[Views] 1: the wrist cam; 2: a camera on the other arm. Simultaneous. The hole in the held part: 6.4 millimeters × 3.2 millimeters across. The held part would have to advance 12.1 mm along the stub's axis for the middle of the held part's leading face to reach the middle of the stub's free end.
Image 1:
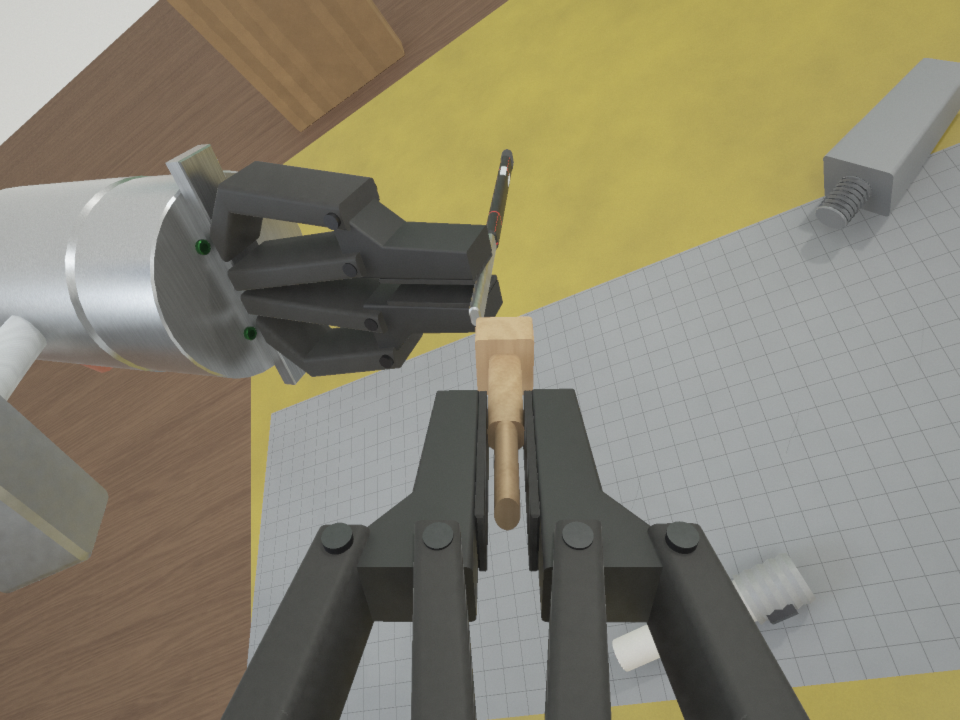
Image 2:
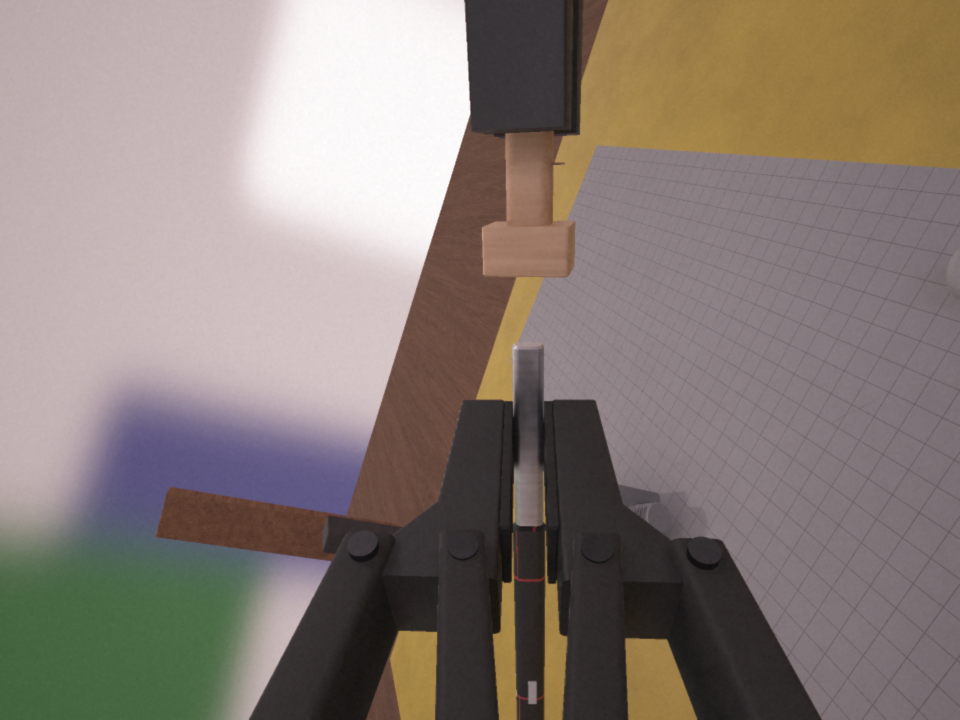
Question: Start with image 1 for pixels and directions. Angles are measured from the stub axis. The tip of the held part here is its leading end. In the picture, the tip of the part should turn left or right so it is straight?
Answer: right
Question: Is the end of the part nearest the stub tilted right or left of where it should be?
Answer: left
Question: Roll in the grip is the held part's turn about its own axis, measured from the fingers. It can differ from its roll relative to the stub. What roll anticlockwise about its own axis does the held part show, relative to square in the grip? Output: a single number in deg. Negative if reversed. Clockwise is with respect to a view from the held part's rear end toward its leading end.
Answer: 0.0
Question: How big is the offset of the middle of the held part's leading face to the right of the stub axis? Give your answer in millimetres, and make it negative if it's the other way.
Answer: 8
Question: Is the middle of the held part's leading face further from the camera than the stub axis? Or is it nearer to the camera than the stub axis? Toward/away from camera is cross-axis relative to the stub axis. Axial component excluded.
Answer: nearer
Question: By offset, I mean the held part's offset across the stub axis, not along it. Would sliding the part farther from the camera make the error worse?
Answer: No
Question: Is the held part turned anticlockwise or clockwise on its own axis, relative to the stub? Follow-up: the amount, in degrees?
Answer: clockwise, 9.5 degrees
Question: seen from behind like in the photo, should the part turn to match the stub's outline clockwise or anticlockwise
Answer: anticlockwise
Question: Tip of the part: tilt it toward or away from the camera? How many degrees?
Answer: Toward, 1.6°
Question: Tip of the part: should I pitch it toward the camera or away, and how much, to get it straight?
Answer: Toward, 1.6°
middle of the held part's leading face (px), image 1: [504, 344]
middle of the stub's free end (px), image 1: [475, 317]
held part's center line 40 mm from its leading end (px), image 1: [506, 471]
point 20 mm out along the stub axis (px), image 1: [465, 366]
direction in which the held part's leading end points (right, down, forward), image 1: [0.02, -0.62, 0.79]
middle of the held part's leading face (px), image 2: [530, 271]
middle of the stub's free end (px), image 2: [528, 344]
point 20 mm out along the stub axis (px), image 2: [527, 240]
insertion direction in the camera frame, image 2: [0.04, 0.92, 0.39]
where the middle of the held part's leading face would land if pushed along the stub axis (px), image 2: [530, 329]
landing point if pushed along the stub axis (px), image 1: [508, 316]
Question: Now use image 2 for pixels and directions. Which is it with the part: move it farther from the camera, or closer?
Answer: Move it closer to the camera, 9 mm.
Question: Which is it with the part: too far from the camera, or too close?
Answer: Too far from the camera, 9 mm.
